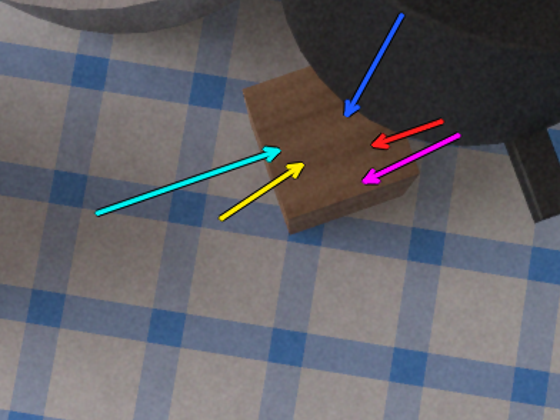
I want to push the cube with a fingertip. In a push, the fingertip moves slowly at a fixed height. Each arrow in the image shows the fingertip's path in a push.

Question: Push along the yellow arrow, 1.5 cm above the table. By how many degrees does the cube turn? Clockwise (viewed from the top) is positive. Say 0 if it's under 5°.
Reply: 0
